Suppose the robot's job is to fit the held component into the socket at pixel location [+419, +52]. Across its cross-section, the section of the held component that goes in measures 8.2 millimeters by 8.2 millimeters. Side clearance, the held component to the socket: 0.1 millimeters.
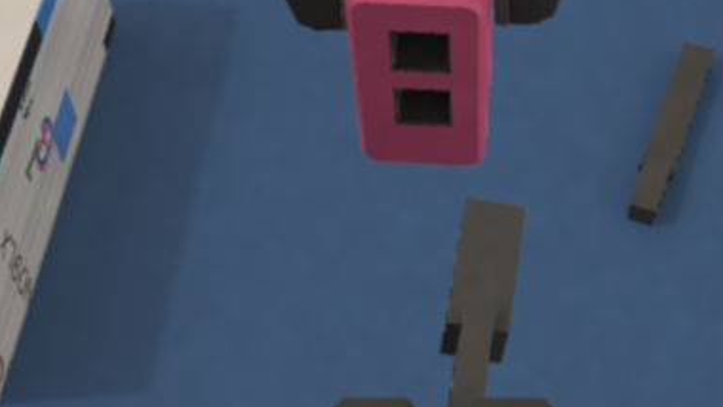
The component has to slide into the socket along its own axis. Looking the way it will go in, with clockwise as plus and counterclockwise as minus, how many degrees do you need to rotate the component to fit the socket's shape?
-7°
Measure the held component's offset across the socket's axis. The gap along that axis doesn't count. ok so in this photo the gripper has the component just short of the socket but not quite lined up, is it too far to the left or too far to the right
too far to the right
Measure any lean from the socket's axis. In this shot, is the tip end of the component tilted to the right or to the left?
It's tilted to the right.
